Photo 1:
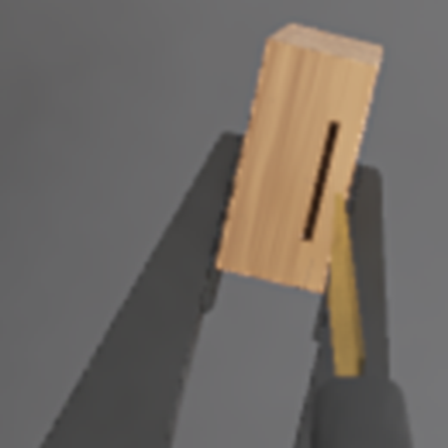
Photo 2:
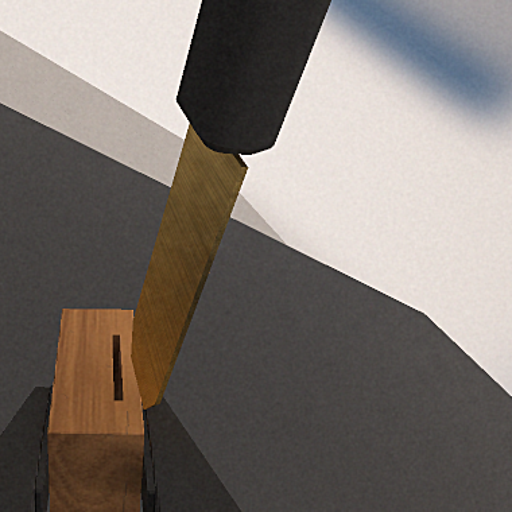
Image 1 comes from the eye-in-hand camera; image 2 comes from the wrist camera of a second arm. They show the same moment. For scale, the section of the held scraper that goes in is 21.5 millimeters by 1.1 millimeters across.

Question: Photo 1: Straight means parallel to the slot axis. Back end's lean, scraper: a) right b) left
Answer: a
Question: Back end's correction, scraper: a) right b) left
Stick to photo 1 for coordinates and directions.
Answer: b
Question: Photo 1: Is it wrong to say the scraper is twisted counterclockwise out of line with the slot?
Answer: No
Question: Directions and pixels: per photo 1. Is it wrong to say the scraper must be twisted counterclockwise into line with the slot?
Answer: Yes
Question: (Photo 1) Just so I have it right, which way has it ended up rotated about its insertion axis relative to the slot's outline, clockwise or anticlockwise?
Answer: Anticlockwise
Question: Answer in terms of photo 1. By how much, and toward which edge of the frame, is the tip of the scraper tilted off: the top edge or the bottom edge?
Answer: 13° toward the top edge
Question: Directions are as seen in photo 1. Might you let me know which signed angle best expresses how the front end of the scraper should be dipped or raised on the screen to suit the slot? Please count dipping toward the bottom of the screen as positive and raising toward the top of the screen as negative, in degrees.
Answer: +13°
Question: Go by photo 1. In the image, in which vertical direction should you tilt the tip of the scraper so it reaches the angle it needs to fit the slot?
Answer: Down
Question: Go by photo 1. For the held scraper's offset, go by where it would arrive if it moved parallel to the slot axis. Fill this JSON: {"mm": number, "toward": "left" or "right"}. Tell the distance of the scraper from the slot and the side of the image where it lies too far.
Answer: {"mm": 2.3, "toward": "right"}
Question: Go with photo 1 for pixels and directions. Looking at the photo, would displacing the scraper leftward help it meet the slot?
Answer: Yes
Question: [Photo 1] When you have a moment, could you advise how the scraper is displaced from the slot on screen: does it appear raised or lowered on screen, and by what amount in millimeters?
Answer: Lowered, 8.6 mm
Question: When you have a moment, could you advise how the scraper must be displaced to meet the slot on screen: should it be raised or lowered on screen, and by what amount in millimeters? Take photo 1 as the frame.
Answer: Raised, 8.6 mm
